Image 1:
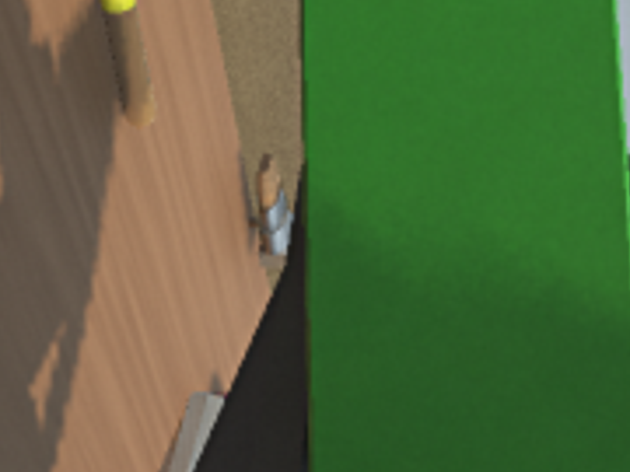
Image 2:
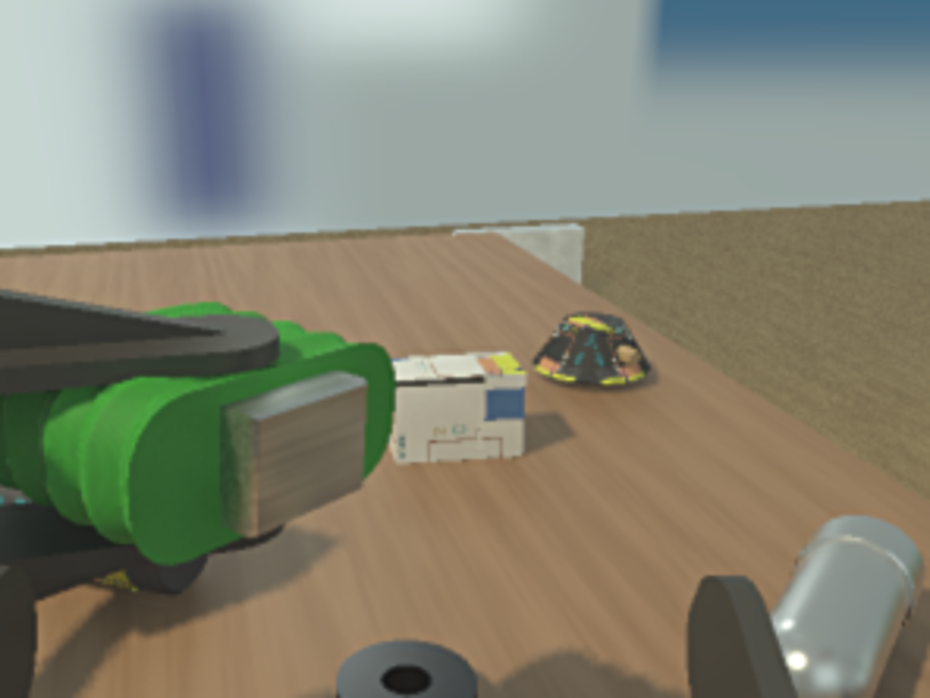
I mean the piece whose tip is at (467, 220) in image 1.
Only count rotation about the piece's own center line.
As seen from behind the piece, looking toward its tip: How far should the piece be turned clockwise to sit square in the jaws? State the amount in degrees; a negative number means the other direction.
3
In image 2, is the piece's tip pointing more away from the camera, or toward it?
Toward
